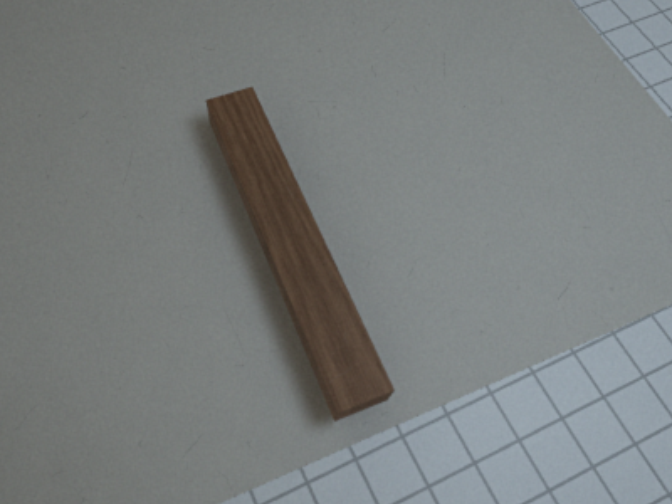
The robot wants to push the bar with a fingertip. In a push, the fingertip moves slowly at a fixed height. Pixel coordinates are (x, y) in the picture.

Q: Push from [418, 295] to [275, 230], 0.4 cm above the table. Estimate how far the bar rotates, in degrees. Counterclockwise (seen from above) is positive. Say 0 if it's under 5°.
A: 0
